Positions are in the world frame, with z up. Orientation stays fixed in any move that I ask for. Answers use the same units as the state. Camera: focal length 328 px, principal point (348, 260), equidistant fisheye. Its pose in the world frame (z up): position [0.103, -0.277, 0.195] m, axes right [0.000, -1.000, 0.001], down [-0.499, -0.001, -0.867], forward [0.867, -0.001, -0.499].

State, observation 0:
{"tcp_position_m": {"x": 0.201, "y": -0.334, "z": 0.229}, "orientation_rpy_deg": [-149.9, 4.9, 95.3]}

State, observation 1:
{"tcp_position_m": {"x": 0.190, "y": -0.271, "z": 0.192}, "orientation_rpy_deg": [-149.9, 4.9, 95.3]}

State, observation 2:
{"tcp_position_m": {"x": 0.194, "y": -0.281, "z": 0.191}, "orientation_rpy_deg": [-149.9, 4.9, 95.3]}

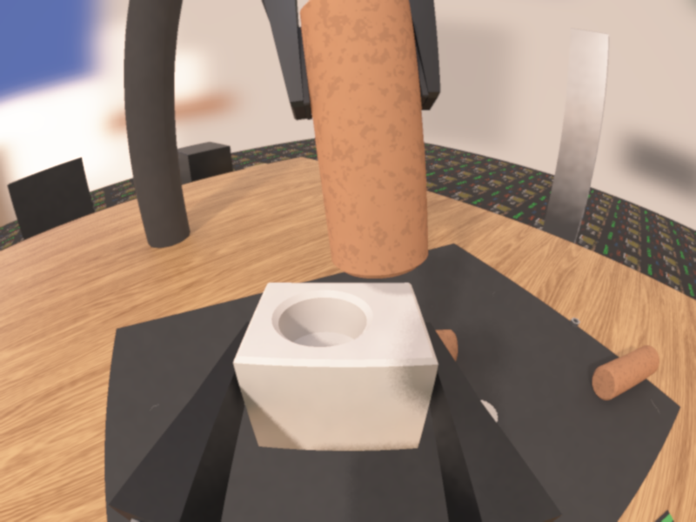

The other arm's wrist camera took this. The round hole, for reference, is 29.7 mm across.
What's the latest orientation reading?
[-149.9, 4.9, 95.3]

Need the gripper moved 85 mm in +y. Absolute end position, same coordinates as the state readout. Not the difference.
{"x": 0.194, "y": -0.196, "z": 0.191}

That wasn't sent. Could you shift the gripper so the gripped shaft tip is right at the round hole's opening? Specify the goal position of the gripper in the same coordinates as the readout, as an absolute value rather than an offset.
{"x": 0.191, "y": -0.263, "z": 0.171}
